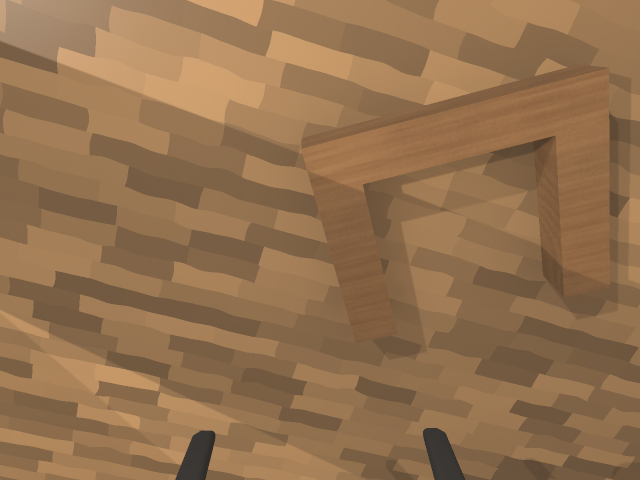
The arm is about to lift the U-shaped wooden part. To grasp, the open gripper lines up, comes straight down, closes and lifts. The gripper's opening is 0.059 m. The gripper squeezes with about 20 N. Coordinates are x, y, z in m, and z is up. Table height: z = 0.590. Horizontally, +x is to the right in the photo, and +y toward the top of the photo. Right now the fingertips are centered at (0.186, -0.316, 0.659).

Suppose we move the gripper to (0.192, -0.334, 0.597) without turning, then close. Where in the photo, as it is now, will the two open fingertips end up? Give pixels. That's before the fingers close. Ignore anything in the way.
(260, 349) and (400, 347)

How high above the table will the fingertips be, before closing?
0.007 m

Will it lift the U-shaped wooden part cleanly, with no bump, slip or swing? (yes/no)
no
